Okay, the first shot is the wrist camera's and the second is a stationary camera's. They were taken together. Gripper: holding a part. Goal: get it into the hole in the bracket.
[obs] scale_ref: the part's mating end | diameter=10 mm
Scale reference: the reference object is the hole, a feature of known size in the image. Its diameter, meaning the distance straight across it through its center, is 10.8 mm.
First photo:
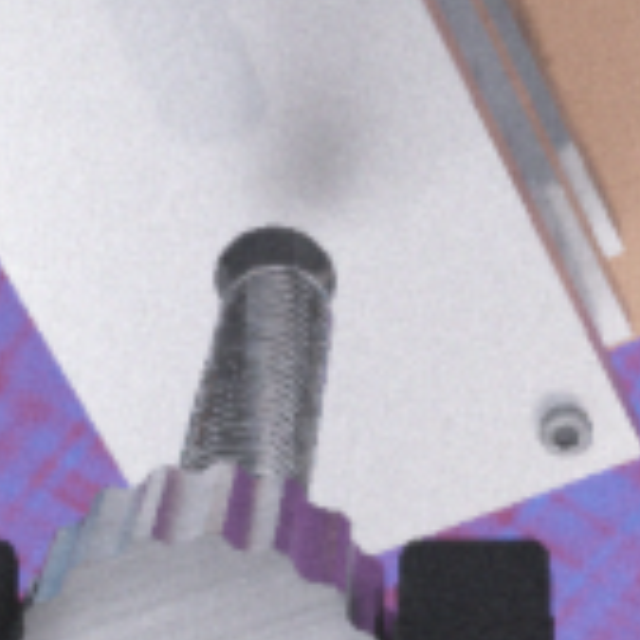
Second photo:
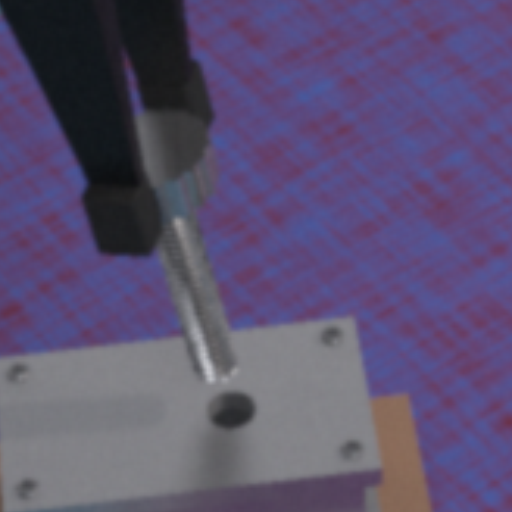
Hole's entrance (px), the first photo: [275, 280]
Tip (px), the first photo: [276, 318]
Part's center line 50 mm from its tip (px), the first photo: [217, 606]
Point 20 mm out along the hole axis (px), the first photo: [256, 403]
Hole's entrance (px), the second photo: [231, 409]
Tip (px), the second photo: [216, 367]
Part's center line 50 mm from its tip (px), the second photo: [166, 197]
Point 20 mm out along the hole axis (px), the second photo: [226, 347]
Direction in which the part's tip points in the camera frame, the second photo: [0.19, 0.73, 0.66]
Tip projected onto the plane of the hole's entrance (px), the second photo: [219, 403]
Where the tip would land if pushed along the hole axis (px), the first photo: [286, 250]

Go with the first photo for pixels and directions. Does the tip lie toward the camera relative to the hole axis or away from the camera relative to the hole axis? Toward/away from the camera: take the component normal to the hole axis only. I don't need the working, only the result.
Toward

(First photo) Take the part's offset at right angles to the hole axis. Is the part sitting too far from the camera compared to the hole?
No

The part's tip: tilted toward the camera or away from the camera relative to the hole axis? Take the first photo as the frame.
Away

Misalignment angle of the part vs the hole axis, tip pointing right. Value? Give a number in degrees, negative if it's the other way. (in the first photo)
+1

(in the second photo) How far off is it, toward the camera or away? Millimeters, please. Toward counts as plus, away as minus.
-2 mm

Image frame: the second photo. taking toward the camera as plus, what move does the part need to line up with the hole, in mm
+2 mm
